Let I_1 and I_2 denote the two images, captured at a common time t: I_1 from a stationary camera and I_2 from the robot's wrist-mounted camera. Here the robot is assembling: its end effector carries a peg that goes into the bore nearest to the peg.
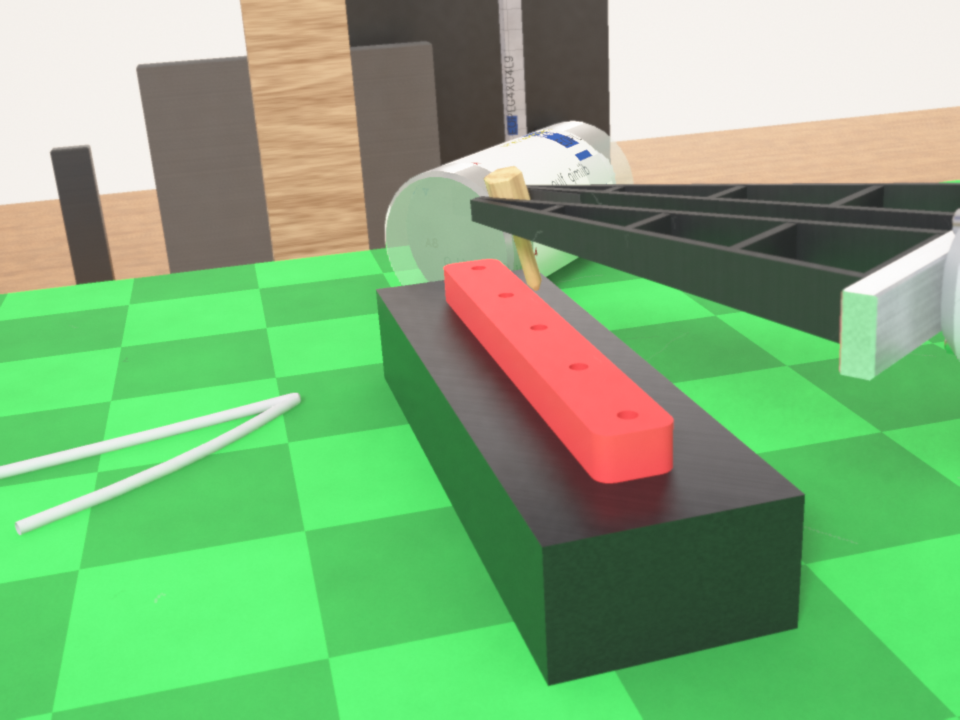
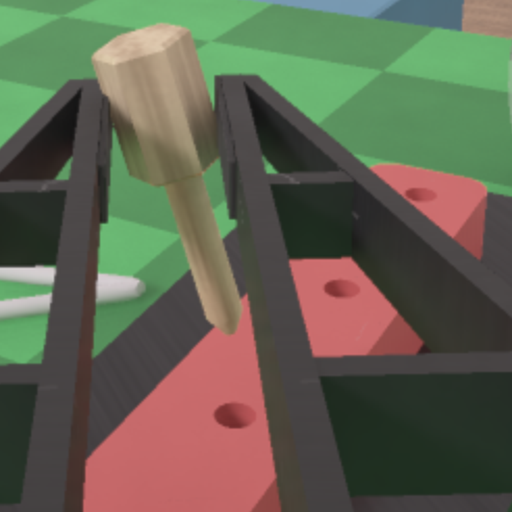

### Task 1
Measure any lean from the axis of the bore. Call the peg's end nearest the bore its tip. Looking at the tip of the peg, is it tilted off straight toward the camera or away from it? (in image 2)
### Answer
Toward
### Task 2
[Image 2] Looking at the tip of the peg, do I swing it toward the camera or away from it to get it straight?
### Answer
Away
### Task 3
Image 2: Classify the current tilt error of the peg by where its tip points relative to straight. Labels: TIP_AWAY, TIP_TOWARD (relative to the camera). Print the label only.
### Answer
TIP_TOWARD
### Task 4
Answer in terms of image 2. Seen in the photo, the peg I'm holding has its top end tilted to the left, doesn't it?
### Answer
Yes
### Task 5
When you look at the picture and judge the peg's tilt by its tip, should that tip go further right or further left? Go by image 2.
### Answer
The tip should go further left.
